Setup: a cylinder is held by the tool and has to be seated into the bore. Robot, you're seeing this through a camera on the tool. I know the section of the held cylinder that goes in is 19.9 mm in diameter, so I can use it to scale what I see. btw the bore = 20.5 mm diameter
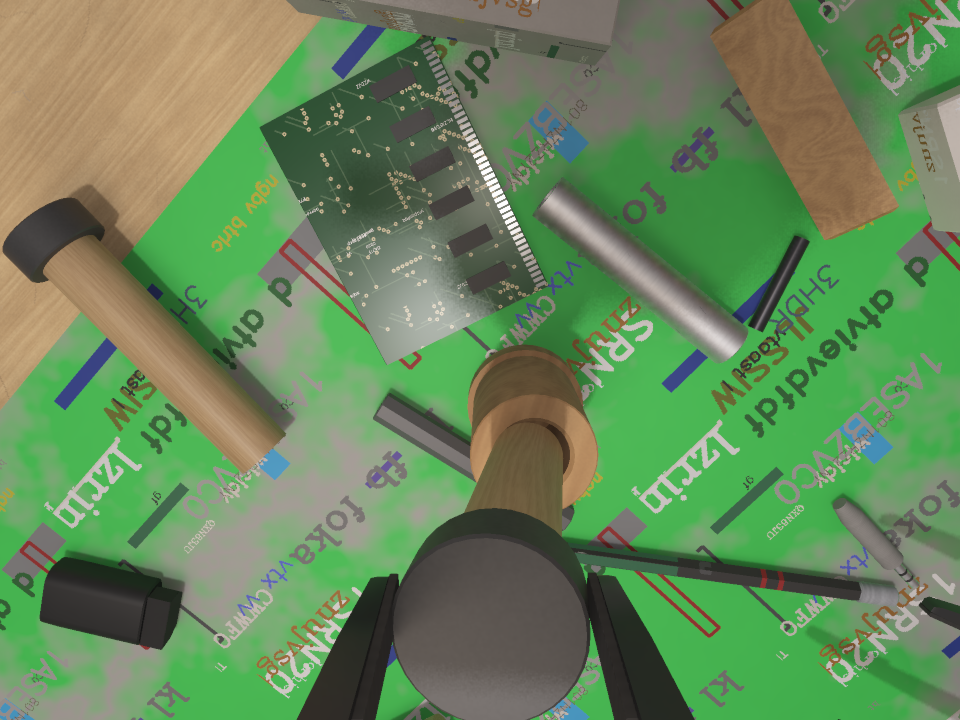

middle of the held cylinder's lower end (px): [527, 457]
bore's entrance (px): [534, 456]
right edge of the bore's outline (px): [570, 451]
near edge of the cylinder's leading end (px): [522, 422]
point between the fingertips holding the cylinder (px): [492, 589]
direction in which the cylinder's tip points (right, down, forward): [0.12, -0.11, 0.99]
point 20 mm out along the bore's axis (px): [538, 484]
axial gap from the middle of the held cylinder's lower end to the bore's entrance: 1.7 mm
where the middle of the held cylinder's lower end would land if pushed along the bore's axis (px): [526, 455]

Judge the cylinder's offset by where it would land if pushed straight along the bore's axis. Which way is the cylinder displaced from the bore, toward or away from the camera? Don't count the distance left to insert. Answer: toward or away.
toward

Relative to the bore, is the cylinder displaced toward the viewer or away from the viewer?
Toward the viewer

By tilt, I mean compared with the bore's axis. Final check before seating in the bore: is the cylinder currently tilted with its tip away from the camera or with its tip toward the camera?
It is tilted with its tip 7° away from the camera.

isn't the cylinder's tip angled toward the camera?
no

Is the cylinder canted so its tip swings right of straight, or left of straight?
Right

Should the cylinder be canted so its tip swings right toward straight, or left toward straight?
Left
